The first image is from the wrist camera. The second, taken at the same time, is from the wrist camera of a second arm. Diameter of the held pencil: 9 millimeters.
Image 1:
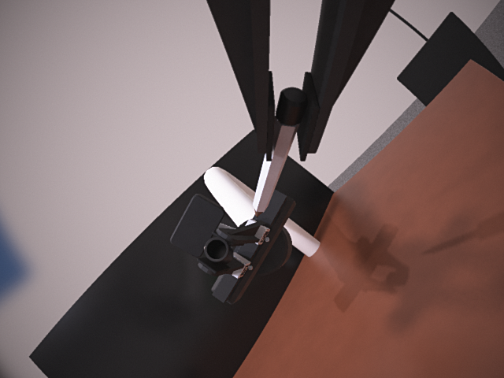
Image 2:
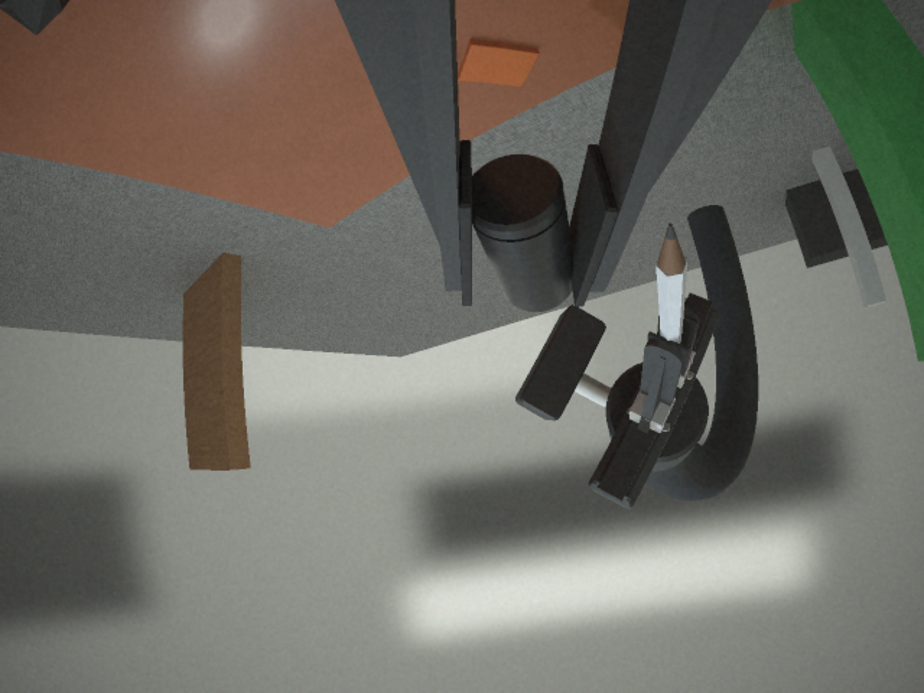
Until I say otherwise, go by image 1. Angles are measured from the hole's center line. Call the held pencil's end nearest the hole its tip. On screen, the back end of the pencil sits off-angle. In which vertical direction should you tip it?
Down
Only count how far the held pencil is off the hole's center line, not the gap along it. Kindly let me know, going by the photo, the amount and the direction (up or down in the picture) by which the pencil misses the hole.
Up, 21.6 mm
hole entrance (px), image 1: (216, 249)
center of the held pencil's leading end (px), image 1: (256, 217)
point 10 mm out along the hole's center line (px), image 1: (213, 247)
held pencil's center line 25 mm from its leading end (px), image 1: (261, 202)
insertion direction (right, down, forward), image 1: [0.03, 0.36, 0.93]
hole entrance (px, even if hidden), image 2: (537, 278)
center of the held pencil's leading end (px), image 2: (670, 224)
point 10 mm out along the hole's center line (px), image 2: (543, 298)
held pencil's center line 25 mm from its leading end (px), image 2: (671, 270)
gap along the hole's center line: 0.9 mm
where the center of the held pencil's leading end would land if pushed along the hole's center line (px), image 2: (670, 222)
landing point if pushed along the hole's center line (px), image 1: (256, 217)
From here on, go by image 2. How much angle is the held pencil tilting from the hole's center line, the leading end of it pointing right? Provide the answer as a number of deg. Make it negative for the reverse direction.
-8
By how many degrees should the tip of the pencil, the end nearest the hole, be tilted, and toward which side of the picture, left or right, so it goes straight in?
8° to the right
